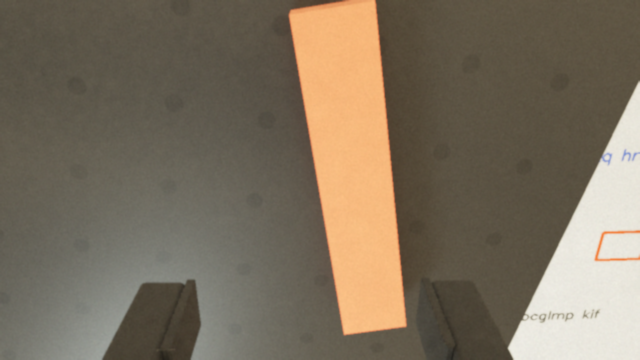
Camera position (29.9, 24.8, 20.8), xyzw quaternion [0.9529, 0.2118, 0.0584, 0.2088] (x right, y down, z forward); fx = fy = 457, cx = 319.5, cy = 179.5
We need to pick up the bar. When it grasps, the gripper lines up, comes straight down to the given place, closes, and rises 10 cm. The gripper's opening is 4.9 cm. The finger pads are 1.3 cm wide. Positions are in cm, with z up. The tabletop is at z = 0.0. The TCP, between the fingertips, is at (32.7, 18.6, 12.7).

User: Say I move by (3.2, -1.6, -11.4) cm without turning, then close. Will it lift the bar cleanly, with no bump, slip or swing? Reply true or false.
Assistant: true
